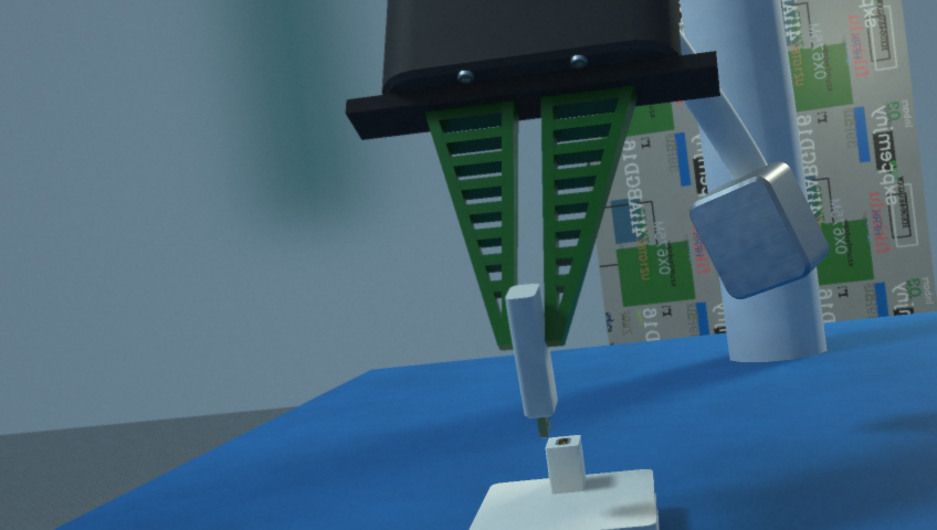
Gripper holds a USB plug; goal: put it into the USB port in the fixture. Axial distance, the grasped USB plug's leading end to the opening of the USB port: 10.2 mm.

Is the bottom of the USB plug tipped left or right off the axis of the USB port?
right

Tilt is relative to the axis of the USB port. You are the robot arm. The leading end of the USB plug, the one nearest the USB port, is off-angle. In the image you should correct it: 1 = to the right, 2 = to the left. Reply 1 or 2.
2

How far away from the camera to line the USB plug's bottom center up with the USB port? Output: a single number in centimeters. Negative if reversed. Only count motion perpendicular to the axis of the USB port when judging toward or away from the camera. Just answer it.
3.5

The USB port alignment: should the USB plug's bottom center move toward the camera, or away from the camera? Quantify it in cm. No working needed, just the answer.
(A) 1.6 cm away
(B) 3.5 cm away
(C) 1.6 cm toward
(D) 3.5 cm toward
B

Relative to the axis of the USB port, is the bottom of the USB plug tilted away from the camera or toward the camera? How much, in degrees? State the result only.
12.8° away

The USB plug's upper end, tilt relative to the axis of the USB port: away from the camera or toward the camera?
toward

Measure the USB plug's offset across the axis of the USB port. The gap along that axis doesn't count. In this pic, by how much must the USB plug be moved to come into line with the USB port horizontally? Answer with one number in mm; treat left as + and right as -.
-5 mm

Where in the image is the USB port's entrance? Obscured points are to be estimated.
[563, 441]

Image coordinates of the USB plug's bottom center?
[545, 432]

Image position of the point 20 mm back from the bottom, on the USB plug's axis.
[534, 365]

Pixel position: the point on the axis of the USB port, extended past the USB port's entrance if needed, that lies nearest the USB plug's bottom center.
[559, 409]

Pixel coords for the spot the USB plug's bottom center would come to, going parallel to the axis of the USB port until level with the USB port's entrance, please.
[550, 468]

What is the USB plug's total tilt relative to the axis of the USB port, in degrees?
12.9
